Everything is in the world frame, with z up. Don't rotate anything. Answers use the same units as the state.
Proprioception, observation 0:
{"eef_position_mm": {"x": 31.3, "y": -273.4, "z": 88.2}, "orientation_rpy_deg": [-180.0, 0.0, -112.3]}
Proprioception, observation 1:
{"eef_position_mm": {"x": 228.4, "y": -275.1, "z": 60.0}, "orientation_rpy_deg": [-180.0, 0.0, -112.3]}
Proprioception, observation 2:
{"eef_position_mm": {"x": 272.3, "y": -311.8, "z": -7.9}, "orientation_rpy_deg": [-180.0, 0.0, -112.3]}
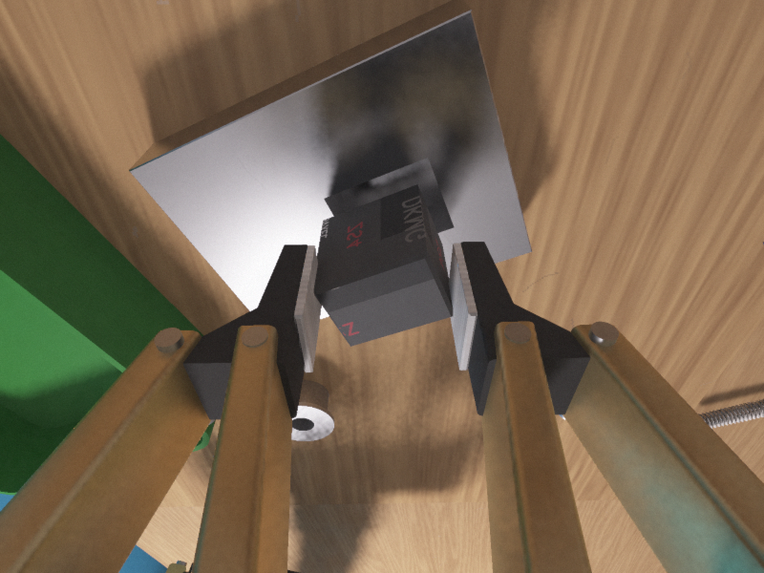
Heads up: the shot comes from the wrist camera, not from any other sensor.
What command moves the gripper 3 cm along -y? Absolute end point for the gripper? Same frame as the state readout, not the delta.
{"x": 272.3, "y": -341.8, "z": -7.9}

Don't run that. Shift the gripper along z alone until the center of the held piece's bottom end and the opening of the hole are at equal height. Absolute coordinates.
{"x": 272.3, "y": -311.8, "z": -11.2}

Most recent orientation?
[-180.0, 0.0, -112.3]

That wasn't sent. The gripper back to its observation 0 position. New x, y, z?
{"x": 31.3, "y": -273.4, "z": 88.2}
